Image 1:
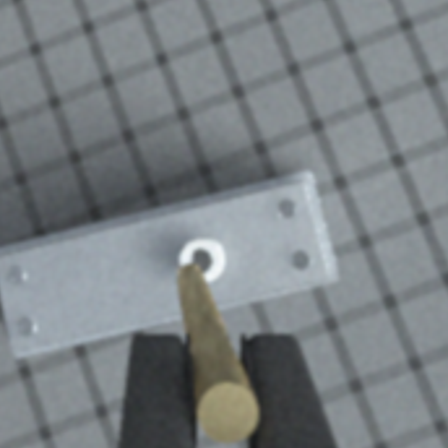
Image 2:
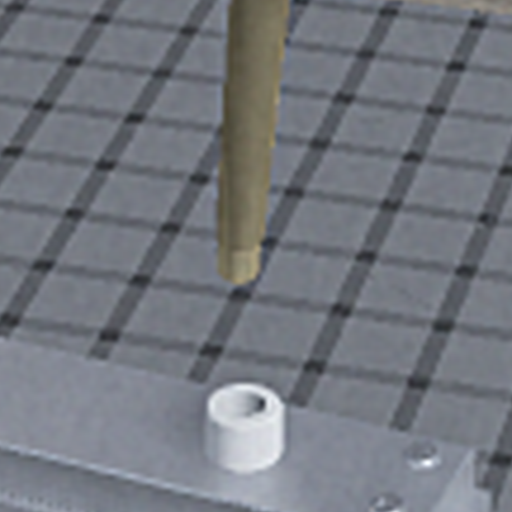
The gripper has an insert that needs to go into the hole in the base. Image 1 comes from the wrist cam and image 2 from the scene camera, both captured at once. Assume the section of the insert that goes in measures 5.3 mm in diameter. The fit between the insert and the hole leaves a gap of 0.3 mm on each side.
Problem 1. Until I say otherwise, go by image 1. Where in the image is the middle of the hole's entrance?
(200, 260)
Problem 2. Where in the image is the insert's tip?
(189, 275)
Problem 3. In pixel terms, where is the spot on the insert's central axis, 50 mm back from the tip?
(209, 346)
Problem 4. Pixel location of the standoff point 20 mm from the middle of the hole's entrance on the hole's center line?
(190, 268)
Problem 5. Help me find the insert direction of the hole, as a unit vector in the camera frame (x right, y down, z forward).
[0.14, 0.17, 0.98]
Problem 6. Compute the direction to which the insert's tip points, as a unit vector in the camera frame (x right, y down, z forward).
[-0.04, 0.04, 1.00]
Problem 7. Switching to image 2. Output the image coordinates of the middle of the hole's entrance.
(243, 404)
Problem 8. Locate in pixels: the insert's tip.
(236, 269)
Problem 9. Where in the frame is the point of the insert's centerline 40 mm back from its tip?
(256, 28)
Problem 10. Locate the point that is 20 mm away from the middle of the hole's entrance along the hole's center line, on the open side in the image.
(243, 272)
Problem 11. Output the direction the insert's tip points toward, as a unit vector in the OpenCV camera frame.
[-0.08, 0.74, 0.67]
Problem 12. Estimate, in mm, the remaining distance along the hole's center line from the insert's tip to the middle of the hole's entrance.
21 mm
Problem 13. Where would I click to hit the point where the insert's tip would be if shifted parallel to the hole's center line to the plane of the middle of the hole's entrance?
(237, 408)
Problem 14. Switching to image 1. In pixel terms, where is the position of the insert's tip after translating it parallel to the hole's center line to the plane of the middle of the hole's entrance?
(200, 266)
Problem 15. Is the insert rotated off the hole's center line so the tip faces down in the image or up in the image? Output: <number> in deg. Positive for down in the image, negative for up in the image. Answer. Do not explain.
-7.7
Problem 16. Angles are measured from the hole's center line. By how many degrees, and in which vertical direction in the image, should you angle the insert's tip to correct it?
7.7° down
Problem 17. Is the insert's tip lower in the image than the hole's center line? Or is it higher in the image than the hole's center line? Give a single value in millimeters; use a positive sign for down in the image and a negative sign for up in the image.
1
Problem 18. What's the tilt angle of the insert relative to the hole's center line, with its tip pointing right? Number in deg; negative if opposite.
-10.4
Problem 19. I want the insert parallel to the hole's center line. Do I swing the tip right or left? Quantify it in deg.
right, 10.4 deg
